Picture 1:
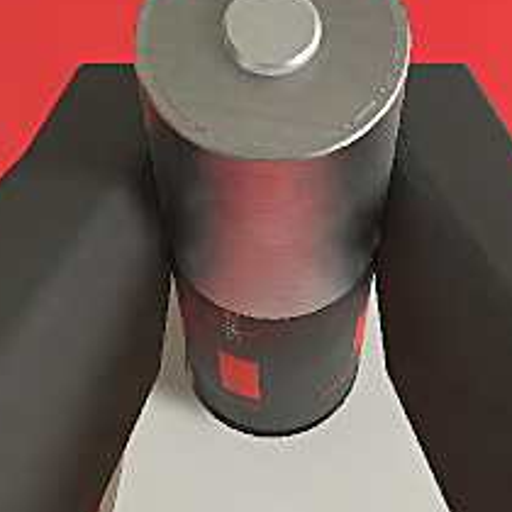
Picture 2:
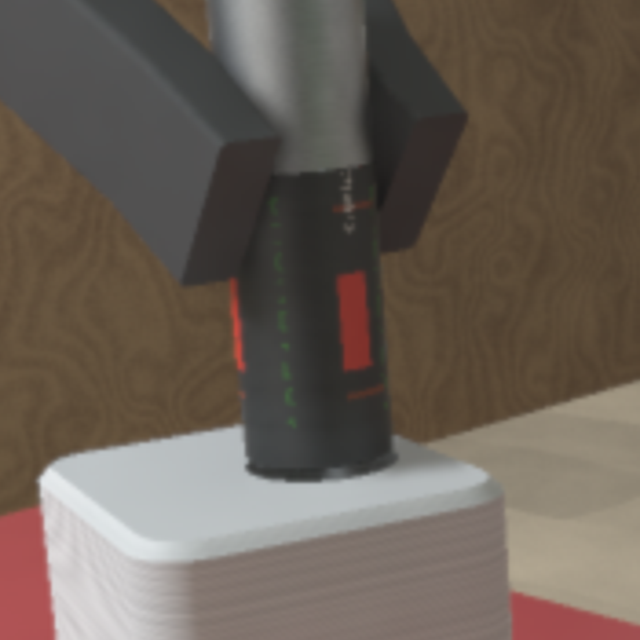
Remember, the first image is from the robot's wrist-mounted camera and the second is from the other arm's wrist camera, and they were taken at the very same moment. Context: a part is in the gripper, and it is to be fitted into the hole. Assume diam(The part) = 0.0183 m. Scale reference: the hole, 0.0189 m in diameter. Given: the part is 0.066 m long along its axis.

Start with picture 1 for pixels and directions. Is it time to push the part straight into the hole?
Yes. It's lined up and straight, so guide it straight in.
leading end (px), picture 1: (274, 346)
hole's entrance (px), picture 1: (272, 349)
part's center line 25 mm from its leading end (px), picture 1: (273, 259)
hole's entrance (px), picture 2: (321, 461)
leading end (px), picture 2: (319, 452)
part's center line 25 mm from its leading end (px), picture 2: (303, 252)
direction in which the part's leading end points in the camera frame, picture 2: [0.09, 0.98, 0.18]
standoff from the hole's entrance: 0.1 cm
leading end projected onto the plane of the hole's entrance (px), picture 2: (320, 461)
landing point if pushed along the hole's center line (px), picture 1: (274, 349)
